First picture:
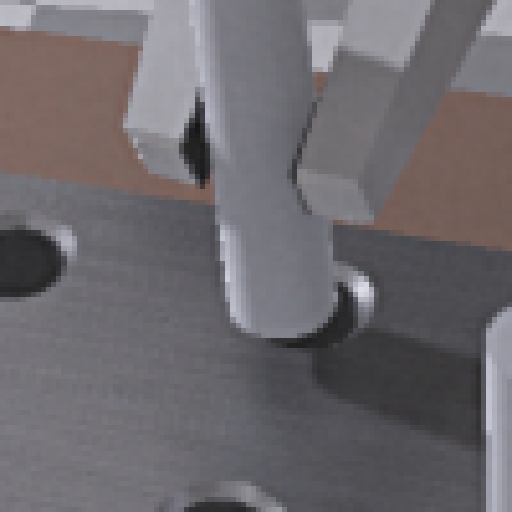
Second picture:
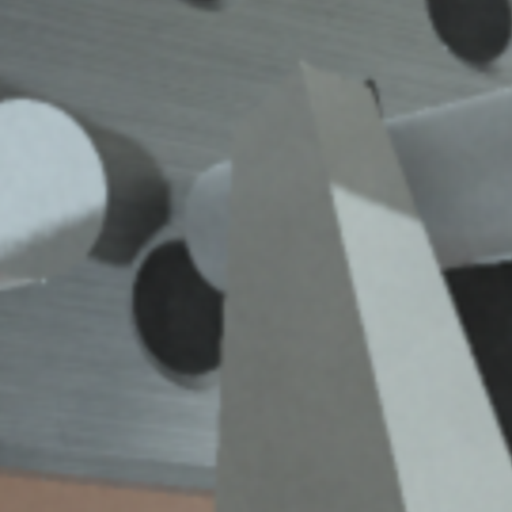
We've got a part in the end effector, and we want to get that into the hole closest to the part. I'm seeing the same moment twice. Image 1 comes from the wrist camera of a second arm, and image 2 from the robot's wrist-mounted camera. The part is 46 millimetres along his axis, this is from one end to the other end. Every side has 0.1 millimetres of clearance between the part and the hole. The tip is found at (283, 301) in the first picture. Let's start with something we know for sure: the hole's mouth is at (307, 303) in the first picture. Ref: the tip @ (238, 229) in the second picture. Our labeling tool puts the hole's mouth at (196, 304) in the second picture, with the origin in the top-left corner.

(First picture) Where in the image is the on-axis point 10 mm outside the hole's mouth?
(302, 231)
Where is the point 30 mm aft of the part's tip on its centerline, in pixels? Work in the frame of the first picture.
(256, 72)
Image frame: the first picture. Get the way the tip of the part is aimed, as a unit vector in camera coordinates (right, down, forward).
[0.11, 0.79, 0.60]
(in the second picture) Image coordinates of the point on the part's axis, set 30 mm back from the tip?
(487, 178)
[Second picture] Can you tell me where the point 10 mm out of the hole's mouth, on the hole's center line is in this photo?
(262, 293)
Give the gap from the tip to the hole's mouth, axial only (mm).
5.3 mm
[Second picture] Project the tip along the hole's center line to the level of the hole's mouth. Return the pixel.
(204, 237)
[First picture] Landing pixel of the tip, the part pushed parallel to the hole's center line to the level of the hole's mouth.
(286, 339)
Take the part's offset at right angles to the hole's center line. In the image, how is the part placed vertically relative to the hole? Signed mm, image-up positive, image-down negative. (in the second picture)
+5.2 mm
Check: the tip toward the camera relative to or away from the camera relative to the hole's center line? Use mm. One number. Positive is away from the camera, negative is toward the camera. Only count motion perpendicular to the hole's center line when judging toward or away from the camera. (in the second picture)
+2.3
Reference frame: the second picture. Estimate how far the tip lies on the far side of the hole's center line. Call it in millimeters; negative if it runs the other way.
+2.3
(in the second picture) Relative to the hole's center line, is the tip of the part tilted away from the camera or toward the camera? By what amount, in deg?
Toward, 2 degrees
